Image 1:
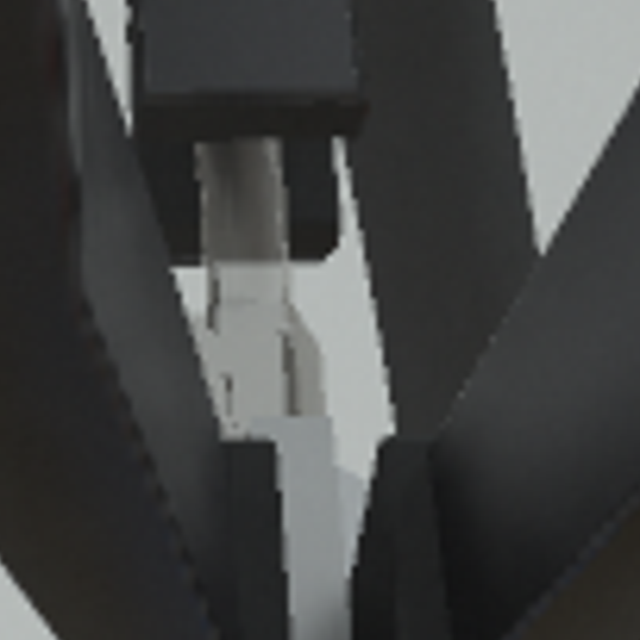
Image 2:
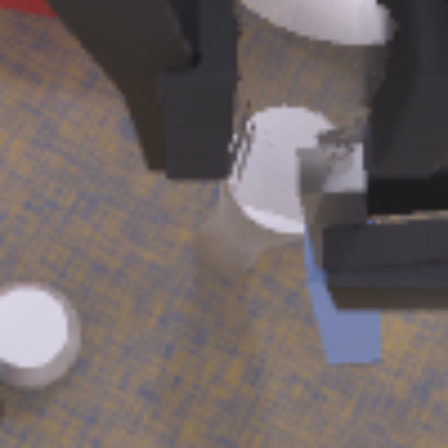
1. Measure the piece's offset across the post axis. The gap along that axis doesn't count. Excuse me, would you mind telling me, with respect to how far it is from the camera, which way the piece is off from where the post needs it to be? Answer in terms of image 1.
Too far from the camera
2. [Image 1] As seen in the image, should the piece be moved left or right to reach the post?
Right
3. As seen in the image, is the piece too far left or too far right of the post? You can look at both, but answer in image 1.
Too far left
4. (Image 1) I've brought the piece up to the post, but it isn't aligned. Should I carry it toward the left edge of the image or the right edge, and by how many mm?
The right edge, 2.9 mm
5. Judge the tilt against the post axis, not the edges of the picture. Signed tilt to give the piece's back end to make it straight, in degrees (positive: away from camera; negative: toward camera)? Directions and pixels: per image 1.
+9.4°
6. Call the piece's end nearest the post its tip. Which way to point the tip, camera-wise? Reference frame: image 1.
Toward the camera.
